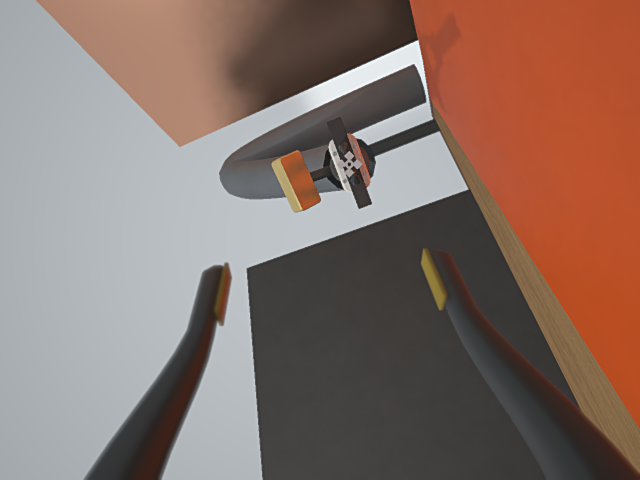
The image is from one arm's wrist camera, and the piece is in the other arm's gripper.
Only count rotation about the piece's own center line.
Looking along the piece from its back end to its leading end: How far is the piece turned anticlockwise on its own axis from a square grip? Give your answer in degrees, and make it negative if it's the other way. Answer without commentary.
-24

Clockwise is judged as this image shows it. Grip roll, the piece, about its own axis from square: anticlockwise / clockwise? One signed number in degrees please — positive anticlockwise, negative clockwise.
24

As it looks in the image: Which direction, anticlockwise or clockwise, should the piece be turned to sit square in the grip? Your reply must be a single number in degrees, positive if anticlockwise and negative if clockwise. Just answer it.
-24
